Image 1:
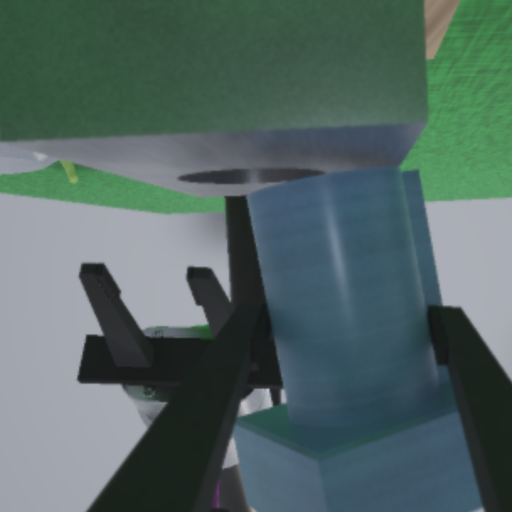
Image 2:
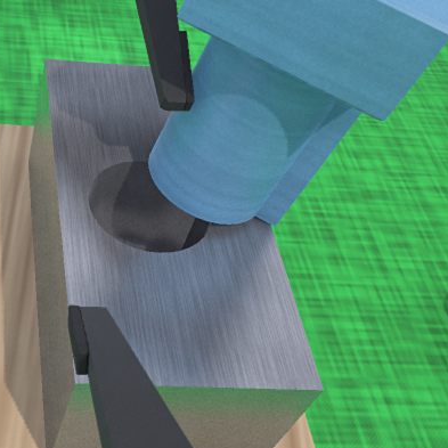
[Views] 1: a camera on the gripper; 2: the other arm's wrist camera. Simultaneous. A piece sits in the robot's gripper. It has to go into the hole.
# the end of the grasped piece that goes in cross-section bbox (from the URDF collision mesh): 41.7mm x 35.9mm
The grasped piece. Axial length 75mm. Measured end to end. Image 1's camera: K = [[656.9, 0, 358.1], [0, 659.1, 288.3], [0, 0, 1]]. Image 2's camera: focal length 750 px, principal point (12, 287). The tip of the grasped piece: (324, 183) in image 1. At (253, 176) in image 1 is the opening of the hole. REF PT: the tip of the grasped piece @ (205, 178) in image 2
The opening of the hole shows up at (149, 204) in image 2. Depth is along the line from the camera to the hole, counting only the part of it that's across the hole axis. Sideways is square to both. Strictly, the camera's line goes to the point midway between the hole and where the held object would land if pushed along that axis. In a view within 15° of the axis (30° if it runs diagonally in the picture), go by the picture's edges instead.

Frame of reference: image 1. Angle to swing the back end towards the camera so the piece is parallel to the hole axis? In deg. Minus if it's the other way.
-1.4
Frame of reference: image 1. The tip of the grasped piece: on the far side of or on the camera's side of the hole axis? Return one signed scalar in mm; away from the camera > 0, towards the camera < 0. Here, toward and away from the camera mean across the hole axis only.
-10
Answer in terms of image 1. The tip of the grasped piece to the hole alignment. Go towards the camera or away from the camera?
away
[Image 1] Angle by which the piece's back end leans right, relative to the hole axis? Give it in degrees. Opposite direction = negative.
+7.7
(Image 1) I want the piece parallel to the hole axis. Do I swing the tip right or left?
right
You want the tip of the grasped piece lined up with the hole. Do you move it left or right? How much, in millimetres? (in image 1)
17 mm left
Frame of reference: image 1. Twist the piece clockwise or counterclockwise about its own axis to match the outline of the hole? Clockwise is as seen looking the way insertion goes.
counterclockwise
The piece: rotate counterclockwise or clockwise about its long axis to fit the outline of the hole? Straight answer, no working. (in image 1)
counterclockwise
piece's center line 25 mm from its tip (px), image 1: (344, 290)
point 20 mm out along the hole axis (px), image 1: (258, 259)
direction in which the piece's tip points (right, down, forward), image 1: [-0.18, -0.98, -0.06]
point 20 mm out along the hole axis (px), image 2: (168, 153)
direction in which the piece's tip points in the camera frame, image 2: [-0.24, 0.60, 0.76]
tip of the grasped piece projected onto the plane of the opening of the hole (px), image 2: (202, 186)
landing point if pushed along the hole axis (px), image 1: (323, 169)
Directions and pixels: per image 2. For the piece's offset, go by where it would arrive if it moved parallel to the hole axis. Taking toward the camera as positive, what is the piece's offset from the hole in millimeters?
-15 mm
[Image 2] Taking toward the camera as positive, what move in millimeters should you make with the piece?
15 mm
